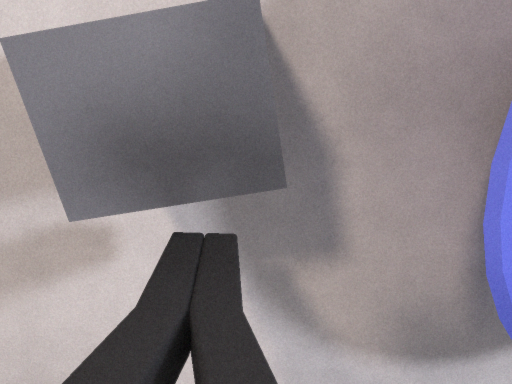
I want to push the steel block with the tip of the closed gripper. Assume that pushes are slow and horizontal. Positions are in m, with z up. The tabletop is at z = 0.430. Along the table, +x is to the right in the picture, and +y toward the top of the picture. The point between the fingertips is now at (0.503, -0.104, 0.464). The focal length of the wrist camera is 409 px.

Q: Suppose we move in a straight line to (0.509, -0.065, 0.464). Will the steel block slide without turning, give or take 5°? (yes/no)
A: no

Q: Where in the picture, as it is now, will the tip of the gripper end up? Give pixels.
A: (223, 102)

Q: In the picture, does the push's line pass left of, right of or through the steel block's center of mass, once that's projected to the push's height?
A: Right of it
